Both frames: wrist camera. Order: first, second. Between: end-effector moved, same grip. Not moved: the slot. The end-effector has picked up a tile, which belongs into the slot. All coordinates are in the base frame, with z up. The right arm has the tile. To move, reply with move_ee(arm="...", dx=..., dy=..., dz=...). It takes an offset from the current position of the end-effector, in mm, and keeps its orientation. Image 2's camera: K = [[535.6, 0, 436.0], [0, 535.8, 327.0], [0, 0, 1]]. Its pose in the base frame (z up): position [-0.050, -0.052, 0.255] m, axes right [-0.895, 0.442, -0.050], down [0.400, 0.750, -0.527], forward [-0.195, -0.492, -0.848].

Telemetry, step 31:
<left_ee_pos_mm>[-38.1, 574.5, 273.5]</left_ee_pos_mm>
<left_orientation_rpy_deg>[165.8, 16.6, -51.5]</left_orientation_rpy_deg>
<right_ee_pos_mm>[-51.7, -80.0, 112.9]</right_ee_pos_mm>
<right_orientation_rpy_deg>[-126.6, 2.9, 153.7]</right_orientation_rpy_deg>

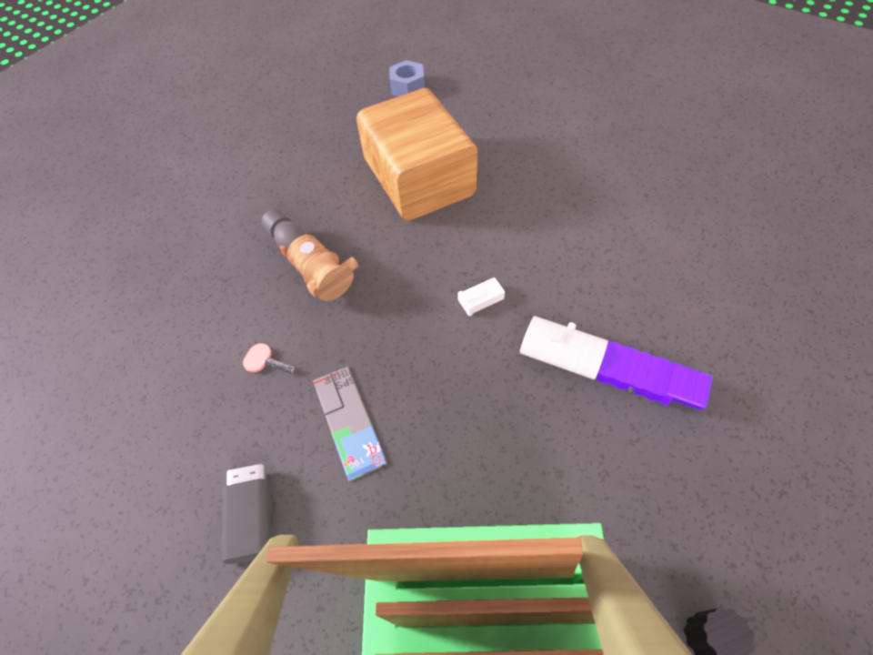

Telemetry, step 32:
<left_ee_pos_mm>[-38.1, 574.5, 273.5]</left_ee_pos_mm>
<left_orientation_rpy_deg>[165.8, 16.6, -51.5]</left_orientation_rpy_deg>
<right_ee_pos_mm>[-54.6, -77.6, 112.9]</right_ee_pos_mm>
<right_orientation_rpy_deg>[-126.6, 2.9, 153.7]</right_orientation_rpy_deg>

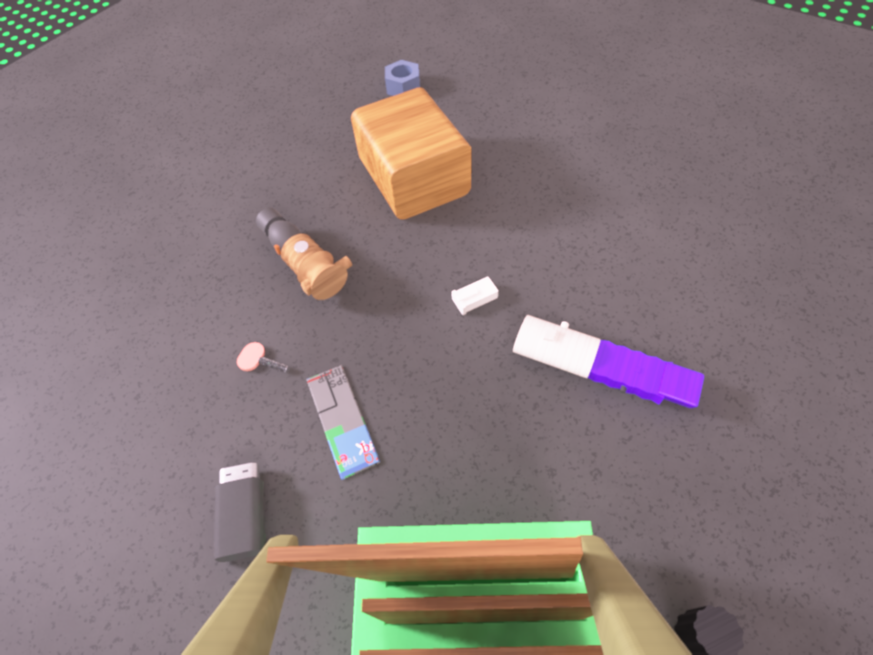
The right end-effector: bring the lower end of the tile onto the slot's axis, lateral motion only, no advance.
move_ee(arm="right", dx=-3.0, dy=2.1, dz=0.0)
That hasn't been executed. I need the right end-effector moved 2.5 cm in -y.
move_ee(arm="right", dx=0.0, dy=-25.0, dz=0.0)
